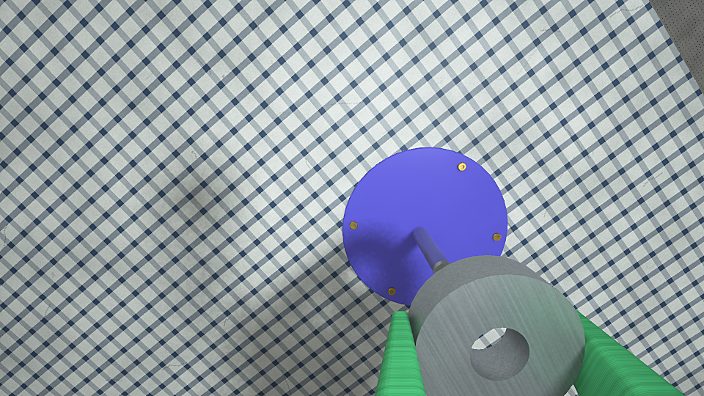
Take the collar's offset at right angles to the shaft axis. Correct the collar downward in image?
Yes
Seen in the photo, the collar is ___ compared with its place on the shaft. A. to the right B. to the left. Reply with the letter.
B
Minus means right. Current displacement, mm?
3.2 mm
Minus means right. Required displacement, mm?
-3.2 mm
